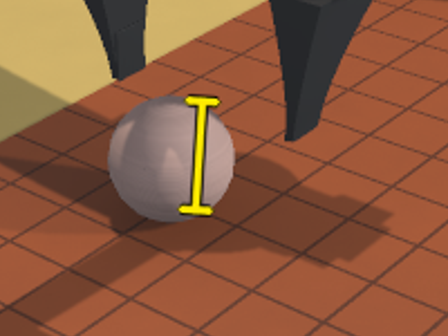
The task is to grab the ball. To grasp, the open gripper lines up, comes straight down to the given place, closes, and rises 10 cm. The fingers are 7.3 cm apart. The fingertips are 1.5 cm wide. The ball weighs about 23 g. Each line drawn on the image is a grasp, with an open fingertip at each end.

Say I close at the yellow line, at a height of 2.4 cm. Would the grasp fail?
No.
